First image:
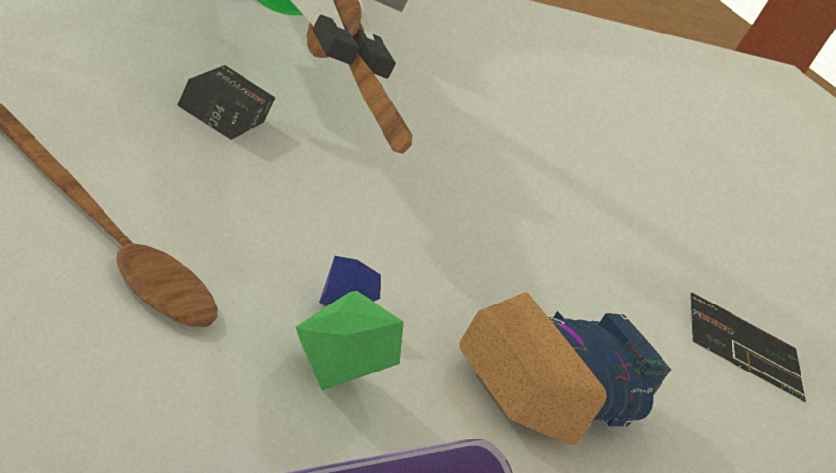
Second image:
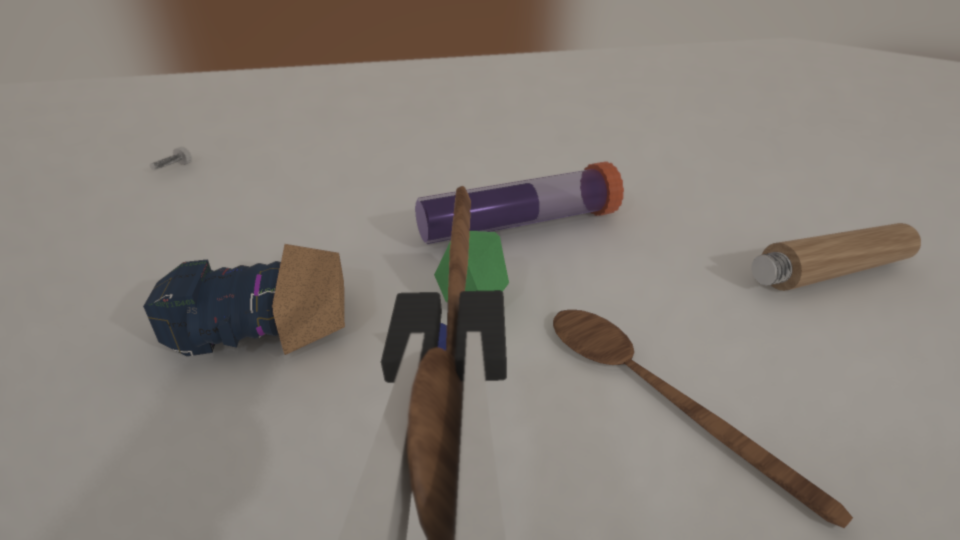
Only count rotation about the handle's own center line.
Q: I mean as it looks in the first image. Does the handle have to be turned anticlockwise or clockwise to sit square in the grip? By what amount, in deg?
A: anticlockwise, 20 degrees
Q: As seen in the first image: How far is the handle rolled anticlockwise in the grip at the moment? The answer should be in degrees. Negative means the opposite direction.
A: -20
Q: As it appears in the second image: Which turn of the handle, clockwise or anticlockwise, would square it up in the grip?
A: clockwise
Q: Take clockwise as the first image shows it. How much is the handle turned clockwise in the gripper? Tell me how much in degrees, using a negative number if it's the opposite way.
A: 20
